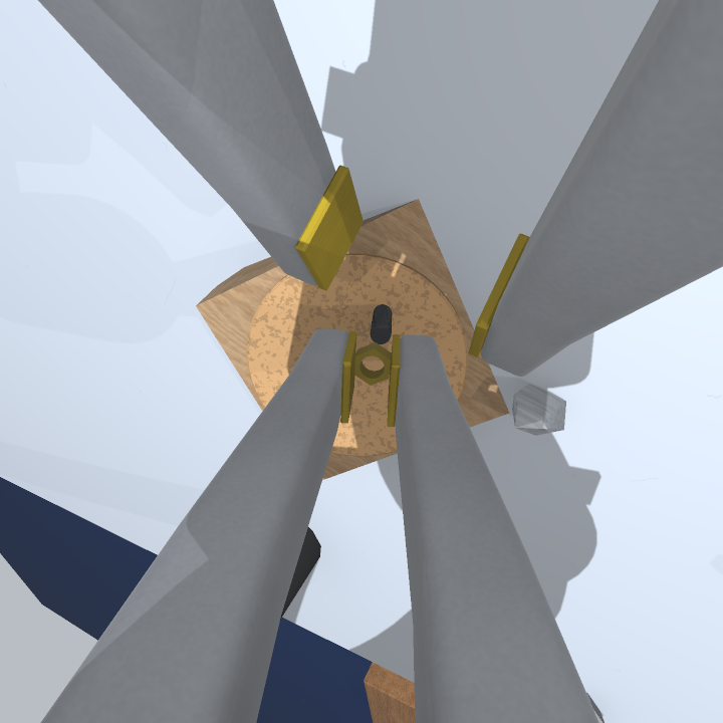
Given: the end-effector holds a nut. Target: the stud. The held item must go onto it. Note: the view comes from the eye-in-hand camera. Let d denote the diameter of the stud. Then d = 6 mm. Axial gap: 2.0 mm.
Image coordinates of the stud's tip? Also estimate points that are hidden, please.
(380, 335)

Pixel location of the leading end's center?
(373, 359)

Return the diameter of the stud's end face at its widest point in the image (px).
21

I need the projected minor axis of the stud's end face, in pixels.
19

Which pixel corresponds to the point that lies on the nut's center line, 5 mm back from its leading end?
(372, 367)

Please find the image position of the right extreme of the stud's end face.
(390, 336)

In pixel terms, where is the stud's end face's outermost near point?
(381, 325)

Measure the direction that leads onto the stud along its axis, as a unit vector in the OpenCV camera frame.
[0.07, -0.43, 0.90]

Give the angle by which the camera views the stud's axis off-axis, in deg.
22

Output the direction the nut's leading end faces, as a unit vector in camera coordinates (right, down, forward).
[0.12, -0.40, 0.91]

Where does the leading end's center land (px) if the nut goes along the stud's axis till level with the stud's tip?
(374, 357)

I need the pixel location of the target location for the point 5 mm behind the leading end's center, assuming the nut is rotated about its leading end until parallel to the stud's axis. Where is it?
(373, 367)

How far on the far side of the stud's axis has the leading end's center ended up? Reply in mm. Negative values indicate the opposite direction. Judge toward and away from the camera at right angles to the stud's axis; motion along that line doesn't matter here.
6.9

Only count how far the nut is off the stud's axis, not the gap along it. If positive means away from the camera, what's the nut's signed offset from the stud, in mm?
+6.9 mm
